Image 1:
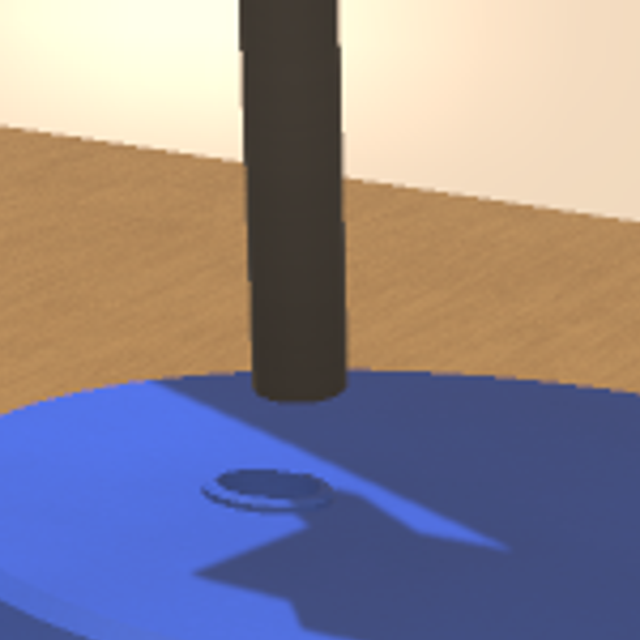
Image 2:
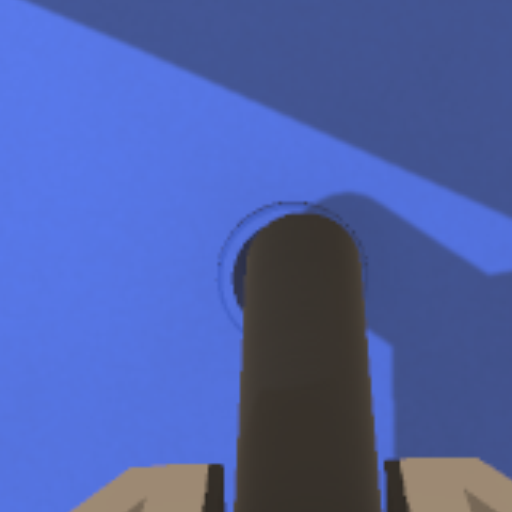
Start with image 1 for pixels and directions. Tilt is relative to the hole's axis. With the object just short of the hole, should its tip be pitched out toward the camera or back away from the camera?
Out toward the camera
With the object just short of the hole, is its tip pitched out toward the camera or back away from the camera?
Back away from the camera
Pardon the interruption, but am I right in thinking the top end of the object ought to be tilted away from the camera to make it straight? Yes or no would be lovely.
Yes
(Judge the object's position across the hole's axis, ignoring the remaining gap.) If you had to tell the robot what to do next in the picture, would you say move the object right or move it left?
I'd say move it left.
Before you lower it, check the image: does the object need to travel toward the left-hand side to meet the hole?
Yes
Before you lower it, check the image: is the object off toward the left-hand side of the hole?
No
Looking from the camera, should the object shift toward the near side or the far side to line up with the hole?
Near side
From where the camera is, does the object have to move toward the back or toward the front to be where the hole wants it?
front
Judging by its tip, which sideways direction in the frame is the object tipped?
Right
